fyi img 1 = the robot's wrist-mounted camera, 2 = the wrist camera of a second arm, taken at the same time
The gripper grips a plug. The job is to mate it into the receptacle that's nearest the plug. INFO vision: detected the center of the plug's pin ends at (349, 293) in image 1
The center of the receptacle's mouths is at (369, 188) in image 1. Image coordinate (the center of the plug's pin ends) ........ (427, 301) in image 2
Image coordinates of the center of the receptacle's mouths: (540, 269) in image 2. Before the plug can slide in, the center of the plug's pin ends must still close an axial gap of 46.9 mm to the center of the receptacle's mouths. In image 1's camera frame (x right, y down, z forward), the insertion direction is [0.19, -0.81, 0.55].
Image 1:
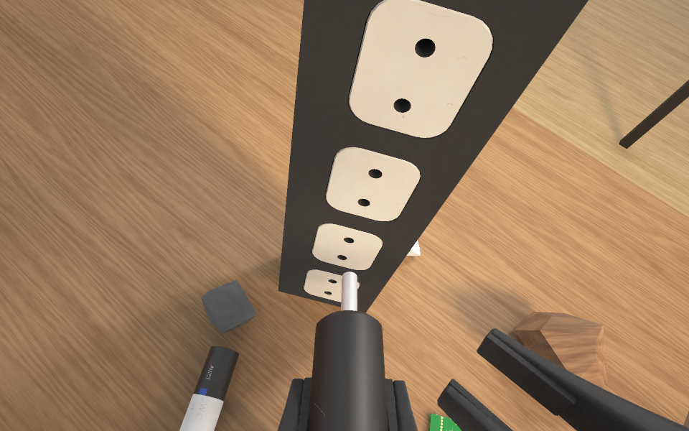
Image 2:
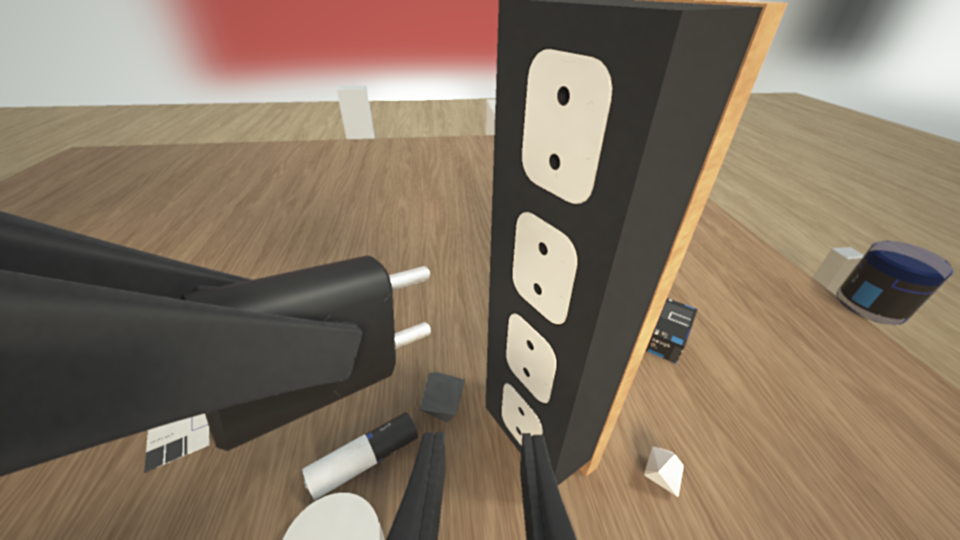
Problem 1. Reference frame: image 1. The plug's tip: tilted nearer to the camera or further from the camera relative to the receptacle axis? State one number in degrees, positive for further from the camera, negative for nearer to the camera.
11

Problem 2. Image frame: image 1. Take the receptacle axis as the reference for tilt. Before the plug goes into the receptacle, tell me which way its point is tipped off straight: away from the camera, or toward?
Away

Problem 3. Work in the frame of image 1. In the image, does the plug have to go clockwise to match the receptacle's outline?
Yes.

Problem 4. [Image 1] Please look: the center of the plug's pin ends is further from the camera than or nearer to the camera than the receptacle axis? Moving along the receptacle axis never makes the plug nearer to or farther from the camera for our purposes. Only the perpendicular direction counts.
nearer

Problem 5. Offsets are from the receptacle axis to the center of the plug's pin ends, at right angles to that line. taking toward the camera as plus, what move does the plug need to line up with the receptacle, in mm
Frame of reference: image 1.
-7 mm

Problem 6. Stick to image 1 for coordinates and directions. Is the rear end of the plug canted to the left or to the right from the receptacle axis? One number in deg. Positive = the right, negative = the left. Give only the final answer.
9

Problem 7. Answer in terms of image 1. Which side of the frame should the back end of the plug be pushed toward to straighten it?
Left

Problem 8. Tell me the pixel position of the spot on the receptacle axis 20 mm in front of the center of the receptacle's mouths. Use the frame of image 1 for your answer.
(360, 231)

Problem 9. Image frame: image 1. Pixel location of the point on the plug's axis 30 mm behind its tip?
(348, 396)

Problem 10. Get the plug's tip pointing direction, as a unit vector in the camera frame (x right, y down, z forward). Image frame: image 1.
[0.02, -0.71, 0.71]

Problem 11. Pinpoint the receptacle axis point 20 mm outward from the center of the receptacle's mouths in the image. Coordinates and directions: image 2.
(497, 288)

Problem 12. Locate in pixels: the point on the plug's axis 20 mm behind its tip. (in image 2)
(367, 321)

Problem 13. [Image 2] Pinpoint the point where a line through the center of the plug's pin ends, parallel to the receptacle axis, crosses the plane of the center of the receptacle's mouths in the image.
(541, 254)

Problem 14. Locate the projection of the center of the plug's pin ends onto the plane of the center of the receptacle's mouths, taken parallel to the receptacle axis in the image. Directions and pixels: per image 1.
(372, 177)
